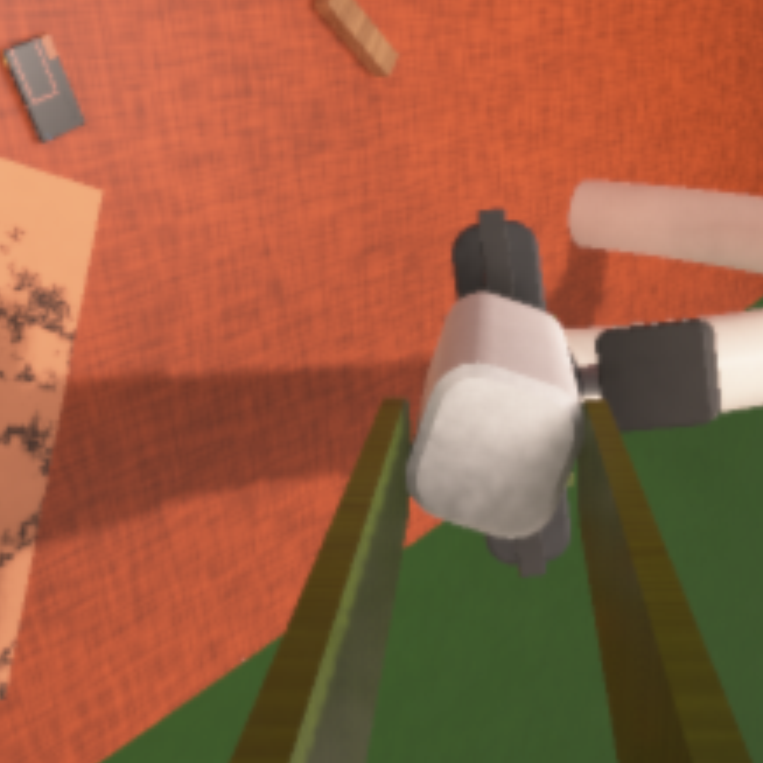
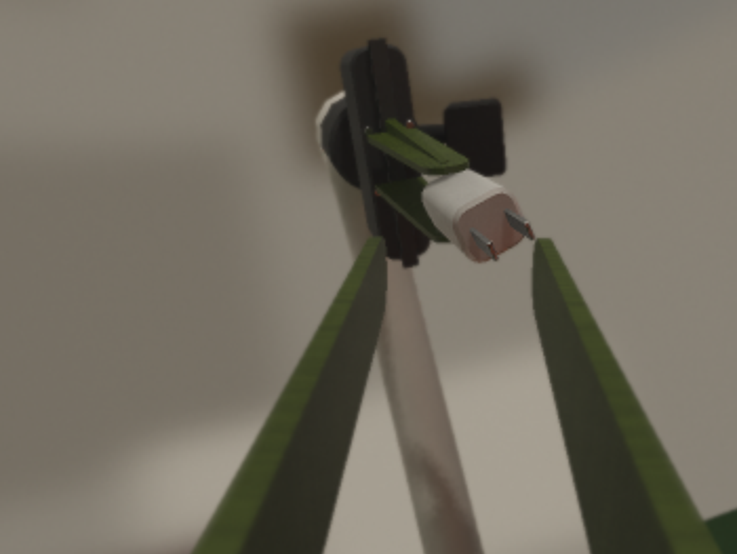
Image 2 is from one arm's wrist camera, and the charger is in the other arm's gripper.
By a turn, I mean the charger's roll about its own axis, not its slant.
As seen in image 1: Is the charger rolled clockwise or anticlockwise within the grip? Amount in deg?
clockwise, 18.7°

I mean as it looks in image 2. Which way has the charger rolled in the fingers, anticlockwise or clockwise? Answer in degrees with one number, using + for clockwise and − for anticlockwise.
-18.7

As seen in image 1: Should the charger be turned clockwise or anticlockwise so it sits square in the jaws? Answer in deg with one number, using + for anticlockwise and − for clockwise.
18.7
